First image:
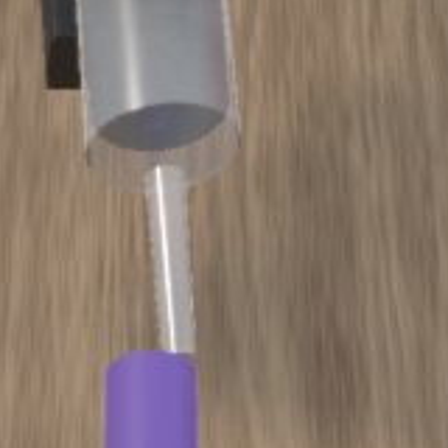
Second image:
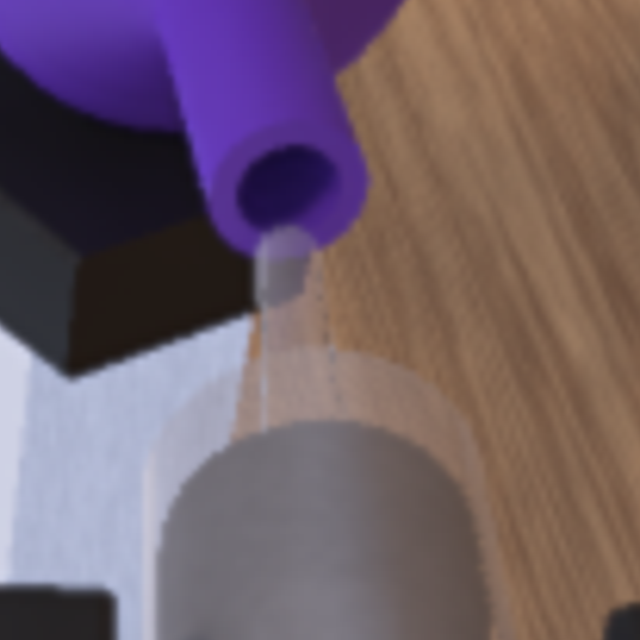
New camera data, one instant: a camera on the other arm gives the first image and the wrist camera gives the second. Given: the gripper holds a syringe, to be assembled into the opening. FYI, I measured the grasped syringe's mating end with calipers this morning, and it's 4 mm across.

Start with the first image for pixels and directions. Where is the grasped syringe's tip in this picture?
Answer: (179, 359)
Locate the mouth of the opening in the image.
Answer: (150, 374)
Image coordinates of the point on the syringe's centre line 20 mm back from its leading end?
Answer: (164, 173)
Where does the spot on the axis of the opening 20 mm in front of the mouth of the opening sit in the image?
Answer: (149, 203)
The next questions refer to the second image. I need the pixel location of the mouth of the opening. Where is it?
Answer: (288, 191)
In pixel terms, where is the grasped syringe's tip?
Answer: (288, 254)
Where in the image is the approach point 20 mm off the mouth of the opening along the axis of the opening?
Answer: (363, 422)
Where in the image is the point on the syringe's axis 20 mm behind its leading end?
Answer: (308, 464)
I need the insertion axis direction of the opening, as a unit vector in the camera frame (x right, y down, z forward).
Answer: [-0.07, -0.66, 0.75]
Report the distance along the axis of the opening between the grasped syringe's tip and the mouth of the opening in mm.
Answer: 2 mm
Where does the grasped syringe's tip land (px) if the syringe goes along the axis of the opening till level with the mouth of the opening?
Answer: (282, 235)
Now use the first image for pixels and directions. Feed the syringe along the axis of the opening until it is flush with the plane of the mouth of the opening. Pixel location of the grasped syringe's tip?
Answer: (179, 375)
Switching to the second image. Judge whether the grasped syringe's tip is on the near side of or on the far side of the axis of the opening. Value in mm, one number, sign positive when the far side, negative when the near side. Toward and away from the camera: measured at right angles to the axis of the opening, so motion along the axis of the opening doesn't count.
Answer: 3
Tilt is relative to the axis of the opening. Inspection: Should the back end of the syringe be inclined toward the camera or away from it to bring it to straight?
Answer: The back end should be inclined 7° away from the camera.
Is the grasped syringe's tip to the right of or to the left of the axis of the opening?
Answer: Left
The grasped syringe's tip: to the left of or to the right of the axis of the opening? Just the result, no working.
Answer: Left
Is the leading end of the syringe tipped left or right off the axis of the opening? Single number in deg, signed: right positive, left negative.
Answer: 6
